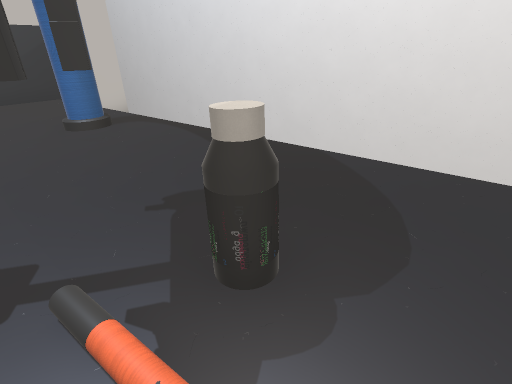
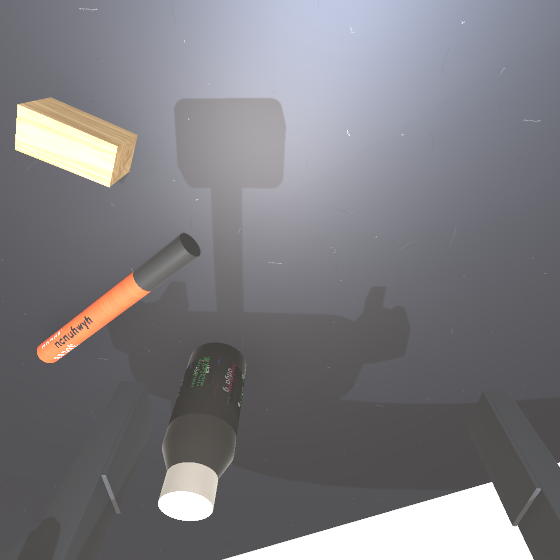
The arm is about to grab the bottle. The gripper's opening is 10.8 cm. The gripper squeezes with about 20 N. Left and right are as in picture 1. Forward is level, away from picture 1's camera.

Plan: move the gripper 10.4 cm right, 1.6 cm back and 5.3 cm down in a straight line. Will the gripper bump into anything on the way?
No.
